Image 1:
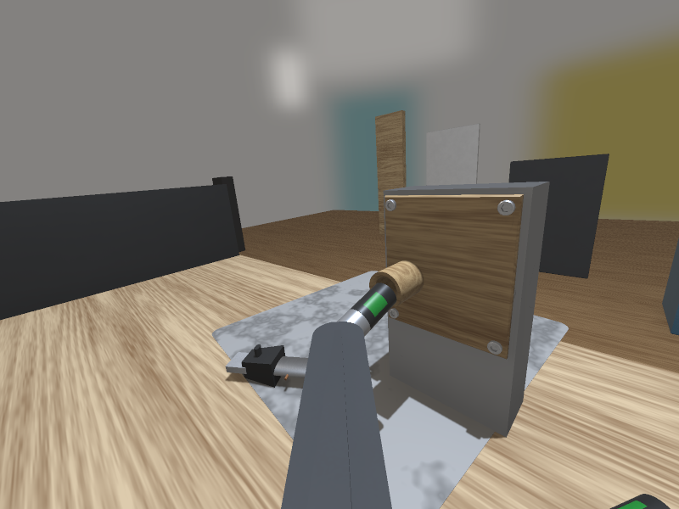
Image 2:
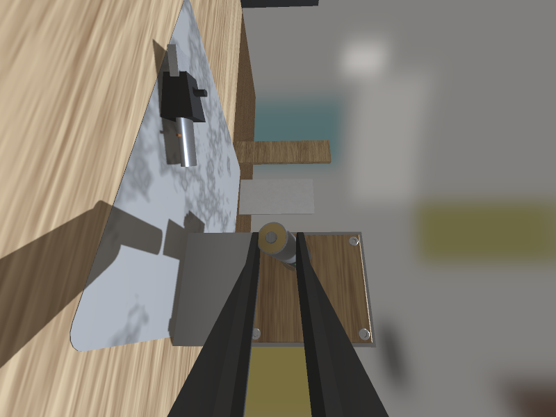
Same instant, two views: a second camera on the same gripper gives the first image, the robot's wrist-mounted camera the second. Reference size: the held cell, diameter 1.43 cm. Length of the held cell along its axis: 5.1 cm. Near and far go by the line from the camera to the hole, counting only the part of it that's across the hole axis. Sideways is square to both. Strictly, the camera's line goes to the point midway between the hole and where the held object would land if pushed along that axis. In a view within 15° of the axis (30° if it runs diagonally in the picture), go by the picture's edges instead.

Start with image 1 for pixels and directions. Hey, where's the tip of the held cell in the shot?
(385, 293)

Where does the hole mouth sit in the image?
(384, 290)

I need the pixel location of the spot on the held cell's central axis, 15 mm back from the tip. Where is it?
(368, 310)

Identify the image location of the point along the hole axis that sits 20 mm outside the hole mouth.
(361, 303)

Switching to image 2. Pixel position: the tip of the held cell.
(299, 256)

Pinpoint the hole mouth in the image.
(296, 250)

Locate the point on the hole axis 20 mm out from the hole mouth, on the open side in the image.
(298, 244)

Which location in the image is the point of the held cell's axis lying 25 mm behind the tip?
(288, 249)

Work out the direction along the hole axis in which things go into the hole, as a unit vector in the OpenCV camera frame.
[0.03, 0.35, 0.94]

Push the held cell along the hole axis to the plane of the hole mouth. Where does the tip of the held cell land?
(299, 258)

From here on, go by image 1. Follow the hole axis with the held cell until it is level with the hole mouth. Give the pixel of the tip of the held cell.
(391, 290)

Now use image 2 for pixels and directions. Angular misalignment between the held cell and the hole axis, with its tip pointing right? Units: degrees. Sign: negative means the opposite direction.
17

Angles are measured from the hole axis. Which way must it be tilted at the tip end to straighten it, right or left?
left

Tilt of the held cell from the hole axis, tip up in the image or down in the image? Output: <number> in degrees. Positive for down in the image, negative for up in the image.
1

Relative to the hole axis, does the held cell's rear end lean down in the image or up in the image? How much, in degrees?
1 degree up

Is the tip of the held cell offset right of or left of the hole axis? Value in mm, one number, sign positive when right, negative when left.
2

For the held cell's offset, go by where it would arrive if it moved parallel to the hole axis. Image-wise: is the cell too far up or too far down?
Too far down

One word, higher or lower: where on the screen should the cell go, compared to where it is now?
higher
